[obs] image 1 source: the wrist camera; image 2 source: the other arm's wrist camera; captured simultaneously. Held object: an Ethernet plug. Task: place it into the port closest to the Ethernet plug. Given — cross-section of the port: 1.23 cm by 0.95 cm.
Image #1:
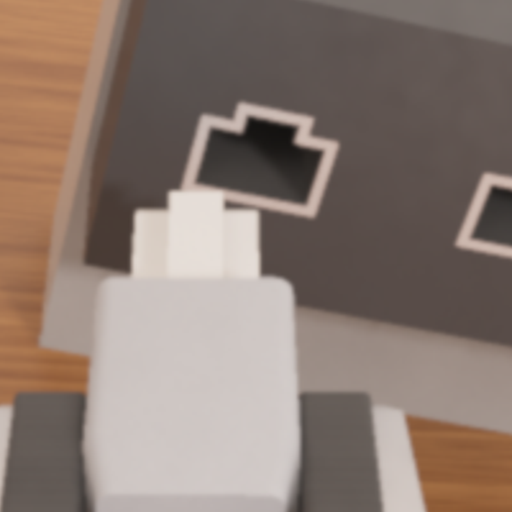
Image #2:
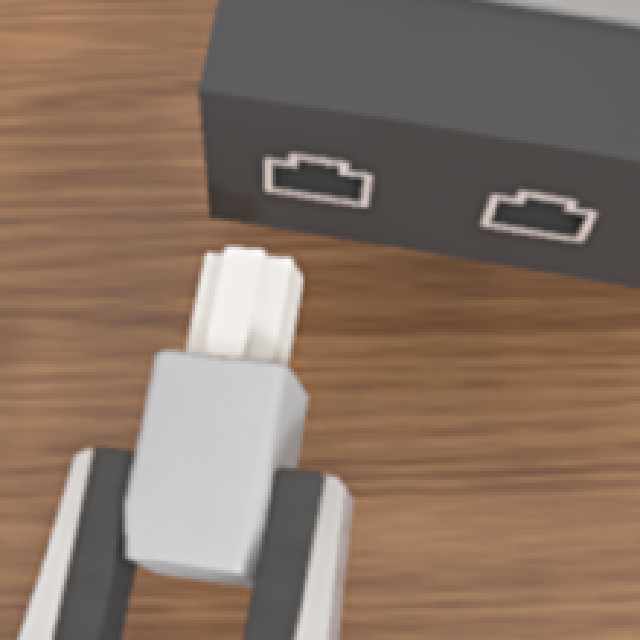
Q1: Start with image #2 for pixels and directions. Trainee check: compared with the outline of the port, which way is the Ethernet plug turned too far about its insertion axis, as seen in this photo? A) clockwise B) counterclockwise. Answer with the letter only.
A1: B
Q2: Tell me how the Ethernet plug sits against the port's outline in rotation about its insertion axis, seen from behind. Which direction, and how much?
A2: Counterclockwise, 13.5 degrees
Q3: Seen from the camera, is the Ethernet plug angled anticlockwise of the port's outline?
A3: Yes
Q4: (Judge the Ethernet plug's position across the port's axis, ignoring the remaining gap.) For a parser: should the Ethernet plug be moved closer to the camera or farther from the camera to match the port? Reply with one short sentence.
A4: It should be moved closer to the camera.
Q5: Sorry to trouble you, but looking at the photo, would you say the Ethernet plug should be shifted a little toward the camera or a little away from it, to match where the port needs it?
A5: toward
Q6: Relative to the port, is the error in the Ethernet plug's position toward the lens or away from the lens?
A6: Away from the lens
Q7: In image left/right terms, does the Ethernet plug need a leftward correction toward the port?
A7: No
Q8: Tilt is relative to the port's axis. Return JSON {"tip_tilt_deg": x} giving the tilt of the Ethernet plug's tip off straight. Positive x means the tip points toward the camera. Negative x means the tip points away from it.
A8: {"tip_tilt_deg": 2.3}
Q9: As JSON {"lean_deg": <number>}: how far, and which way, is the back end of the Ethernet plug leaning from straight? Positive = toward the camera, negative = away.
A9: {"lean_deg": -2.3}
